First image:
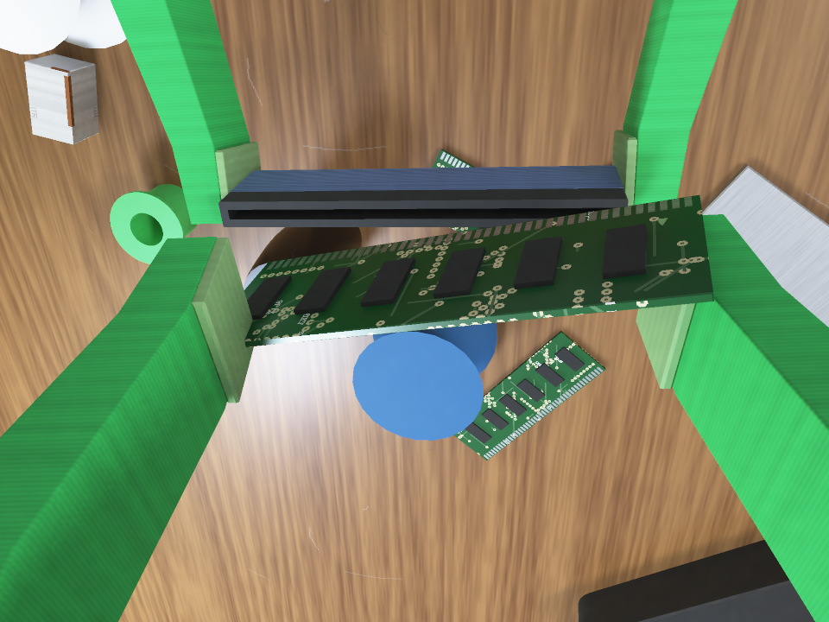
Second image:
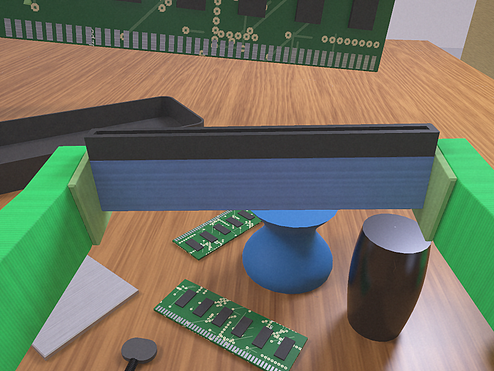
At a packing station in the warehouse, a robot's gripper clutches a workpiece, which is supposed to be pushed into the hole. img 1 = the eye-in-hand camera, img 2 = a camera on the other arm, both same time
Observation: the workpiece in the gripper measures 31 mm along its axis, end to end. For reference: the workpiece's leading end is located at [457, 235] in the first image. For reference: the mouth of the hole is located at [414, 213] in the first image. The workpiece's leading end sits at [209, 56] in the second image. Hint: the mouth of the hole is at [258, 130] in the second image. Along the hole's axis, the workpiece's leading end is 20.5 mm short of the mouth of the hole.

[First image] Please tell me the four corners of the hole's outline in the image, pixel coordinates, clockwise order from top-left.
[233, 209], [611, 207], [610, 218], [235, 219]
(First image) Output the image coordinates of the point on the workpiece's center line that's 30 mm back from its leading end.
[417, 323]
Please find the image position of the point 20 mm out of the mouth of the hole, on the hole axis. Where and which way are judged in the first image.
[401, 250]
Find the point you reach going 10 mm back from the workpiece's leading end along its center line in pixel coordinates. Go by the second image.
[212, 11]
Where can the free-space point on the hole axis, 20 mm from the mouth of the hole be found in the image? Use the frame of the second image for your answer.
[257, 54]
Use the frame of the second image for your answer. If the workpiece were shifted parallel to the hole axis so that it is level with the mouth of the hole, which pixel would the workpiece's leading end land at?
[214, 135]
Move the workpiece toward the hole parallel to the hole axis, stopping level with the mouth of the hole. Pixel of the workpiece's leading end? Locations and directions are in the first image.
[464, 199]
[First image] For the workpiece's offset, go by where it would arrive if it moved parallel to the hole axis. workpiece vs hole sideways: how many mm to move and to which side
10.1 mm, left
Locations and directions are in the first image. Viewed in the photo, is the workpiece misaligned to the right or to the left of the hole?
Right
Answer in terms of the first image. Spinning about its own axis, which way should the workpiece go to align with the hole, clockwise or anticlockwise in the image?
It should go clockwise.
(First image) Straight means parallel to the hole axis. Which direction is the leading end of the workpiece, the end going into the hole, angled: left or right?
right
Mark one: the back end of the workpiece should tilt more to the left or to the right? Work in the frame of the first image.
right
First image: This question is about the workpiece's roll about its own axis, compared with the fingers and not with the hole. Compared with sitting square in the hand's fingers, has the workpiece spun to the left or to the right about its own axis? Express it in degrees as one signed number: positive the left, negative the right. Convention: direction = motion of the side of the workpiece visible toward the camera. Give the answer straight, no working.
15
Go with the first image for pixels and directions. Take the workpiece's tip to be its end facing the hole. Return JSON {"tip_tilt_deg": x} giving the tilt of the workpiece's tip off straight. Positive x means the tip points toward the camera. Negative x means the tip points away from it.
{"tip_tilt_deg": 8}
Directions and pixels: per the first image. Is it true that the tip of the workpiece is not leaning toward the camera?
No
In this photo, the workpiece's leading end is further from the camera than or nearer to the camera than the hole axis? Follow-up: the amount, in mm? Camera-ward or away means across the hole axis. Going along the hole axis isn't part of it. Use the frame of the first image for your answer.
Nearer, 6.9 mm
